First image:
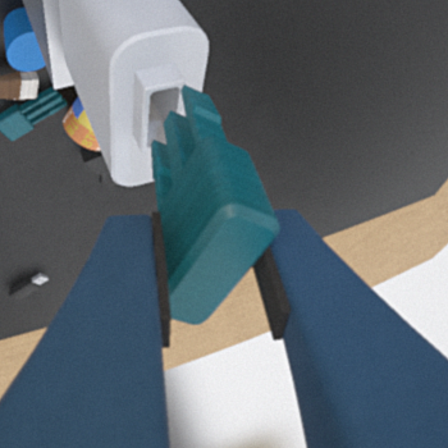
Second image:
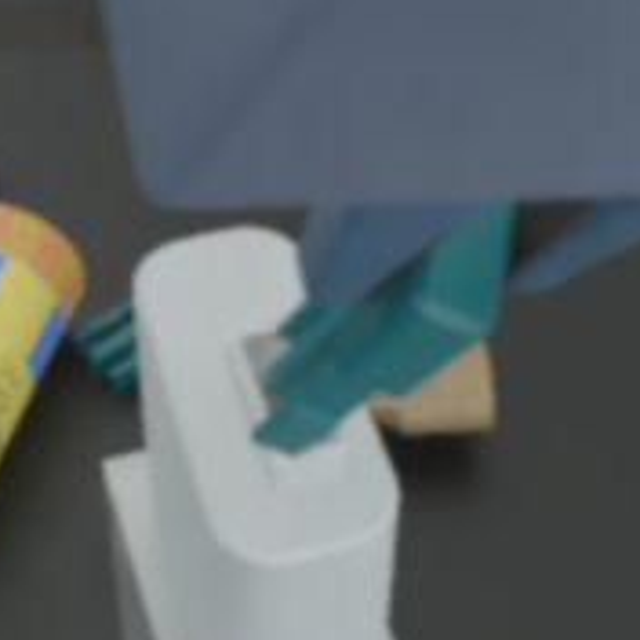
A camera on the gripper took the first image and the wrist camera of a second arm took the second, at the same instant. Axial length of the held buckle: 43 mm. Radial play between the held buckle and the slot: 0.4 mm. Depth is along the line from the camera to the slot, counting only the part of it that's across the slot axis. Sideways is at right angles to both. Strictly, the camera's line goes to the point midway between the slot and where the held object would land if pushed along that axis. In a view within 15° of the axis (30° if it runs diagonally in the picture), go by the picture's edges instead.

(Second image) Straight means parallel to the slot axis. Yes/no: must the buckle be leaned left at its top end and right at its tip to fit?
yes

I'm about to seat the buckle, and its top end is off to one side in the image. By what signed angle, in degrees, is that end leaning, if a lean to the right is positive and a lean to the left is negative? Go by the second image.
23°

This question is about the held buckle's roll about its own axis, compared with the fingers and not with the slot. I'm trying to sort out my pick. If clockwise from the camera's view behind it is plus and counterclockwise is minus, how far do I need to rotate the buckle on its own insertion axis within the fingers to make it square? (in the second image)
-27°

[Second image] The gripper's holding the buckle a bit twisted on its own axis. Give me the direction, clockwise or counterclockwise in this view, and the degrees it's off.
Clockwise, 27°

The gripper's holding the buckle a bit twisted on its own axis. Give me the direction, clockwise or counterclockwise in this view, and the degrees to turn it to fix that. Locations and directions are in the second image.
Counterclockwise, 27°

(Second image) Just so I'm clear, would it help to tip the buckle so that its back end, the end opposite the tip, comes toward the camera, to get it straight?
No

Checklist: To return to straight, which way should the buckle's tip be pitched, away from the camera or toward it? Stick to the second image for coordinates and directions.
The tip should be pitched 15° toward the camera.

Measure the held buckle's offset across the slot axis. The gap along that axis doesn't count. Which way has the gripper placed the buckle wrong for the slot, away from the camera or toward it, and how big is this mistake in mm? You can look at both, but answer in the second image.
Toward the camera, 4.4 mm.

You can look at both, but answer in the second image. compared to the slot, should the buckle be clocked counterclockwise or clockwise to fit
counterclockwise
